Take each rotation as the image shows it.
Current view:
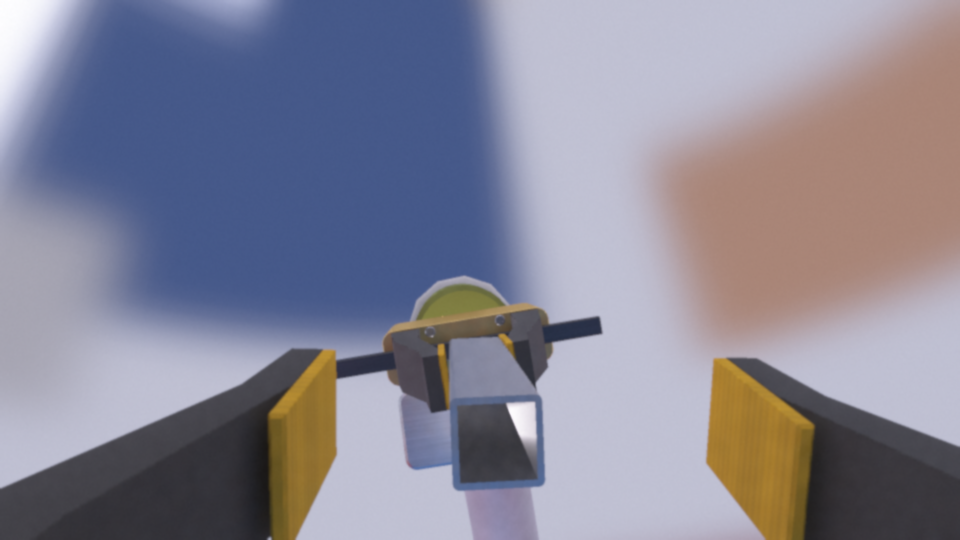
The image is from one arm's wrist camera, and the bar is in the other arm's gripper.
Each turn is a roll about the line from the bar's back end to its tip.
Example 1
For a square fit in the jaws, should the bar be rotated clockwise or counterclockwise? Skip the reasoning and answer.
Counterclockwise
